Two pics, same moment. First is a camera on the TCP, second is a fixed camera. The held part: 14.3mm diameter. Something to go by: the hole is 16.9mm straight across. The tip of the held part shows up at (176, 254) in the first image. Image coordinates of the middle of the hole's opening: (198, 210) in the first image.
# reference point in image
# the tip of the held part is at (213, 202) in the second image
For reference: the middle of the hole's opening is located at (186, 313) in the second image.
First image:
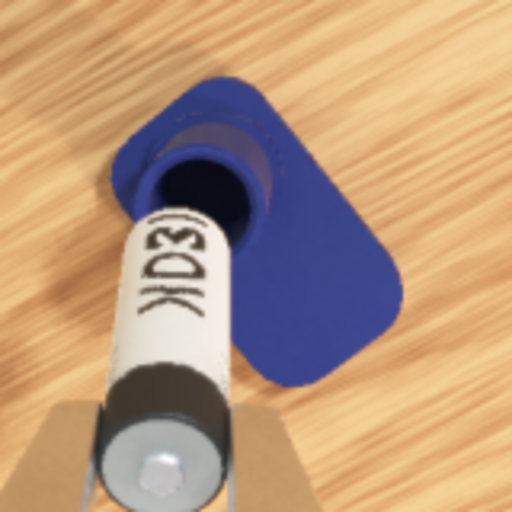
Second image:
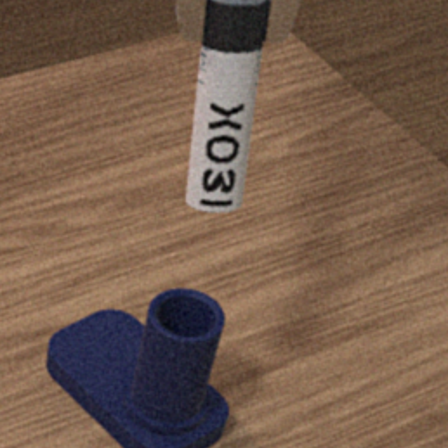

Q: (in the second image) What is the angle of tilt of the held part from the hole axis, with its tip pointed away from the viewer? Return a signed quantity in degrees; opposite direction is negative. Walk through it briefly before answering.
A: If it were straight, the held part would be seen about 53° from end-on
It's seen about 68° from end-on
Its tail end leans 68 - 53 = 15° away from the viewer, so its tip points toward the viewer
Final answer: -15

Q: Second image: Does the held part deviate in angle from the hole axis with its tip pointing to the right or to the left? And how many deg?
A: Right, 7°
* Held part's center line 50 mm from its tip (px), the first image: (162, 469)
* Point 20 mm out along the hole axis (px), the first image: (188, 232)
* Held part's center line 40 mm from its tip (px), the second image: (232, 42)
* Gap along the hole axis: 39.2 mm
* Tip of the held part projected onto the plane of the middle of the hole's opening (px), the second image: (186, 314)
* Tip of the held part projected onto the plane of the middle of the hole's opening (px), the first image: (199, 208)

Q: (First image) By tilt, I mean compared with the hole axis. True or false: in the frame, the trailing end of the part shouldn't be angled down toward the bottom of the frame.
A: True
